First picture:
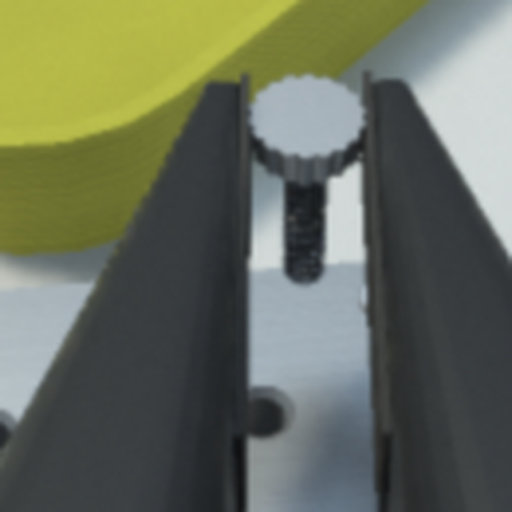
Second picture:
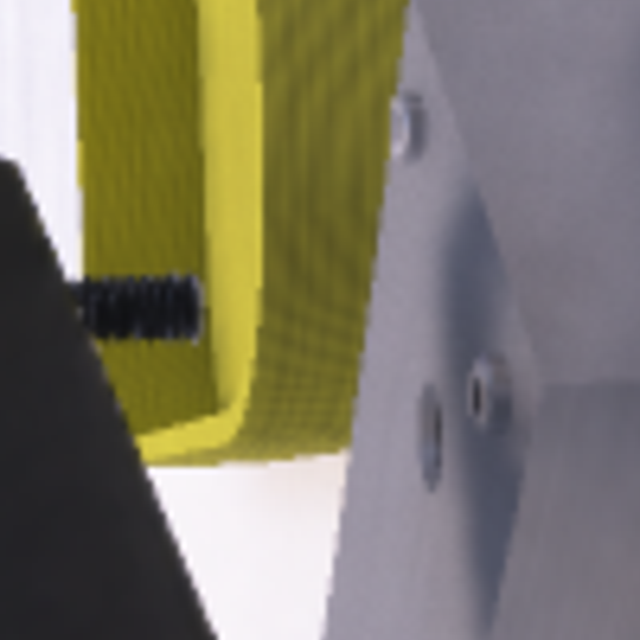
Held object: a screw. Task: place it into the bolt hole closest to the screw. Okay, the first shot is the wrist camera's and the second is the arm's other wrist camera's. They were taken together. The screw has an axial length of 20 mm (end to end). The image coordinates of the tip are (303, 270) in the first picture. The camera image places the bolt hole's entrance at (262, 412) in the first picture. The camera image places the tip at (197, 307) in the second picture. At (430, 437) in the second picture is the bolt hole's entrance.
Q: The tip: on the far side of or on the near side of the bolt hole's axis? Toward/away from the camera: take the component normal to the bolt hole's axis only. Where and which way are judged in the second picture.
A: far side
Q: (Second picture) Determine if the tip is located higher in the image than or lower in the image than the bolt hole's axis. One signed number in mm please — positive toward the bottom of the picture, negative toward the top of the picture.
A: -7.5
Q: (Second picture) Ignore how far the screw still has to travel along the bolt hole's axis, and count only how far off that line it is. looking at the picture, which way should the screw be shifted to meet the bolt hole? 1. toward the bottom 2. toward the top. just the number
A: 1
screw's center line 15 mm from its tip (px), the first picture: (306, 155)
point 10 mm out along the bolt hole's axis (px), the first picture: (260, 347)
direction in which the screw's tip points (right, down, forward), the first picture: [0.00, 0.69, 0.72]
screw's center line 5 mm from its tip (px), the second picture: (107, 309)
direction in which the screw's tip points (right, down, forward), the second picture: [1.00, -0.02, 0.01]
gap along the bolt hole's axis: 12.7 mm
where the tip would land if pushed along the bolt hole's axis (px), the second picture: (420, 302)
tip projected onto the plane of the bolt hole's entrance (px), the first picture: (303, 354)
